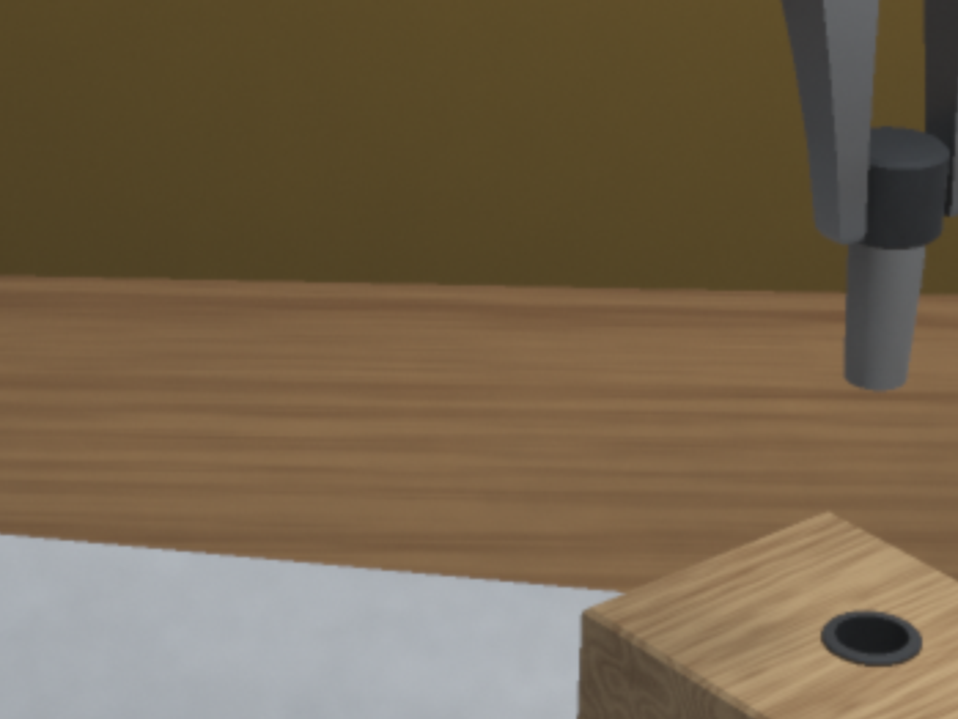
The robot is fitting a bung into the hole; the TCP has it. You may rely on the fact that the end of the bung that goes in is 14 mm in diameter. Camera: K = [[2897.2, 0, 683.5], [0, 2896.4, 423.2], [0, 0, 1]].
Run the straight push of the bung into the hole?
Not yet. Shift the bung 3.9 mm right and 5.3 mm to the near side. Then push it straight in.
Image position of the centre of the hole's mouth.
(872, 634)
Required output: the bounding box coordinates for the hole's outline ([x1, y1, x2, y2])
[834, 616, 909, 654]
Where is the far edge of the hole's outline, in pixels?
(873, 616)
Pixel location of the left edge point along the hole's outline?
(834, 631)
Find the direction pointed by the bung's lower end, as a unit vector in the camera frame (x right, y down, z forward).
[-0.05, 0.89, 0.44]
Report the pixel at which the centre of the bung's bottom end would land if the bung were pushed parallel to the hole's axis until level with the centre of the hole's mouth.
(853, 619)
